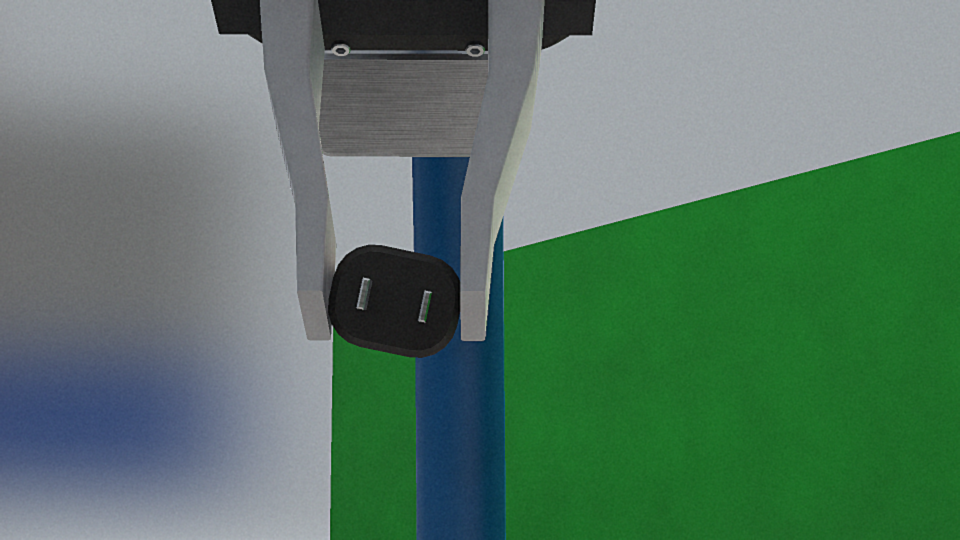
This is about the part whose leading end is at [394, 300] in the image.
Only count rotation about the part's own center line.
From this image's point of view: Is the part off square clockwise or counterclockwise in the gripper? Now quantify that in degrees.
clockwise, 12°
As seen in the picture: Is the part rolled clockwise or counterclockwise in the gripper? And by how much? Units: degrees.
clockwise, 12°
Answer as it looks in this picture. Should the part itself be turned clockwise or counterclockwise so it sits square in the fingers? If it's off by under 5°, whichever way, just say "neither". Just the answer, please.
counterclockwise
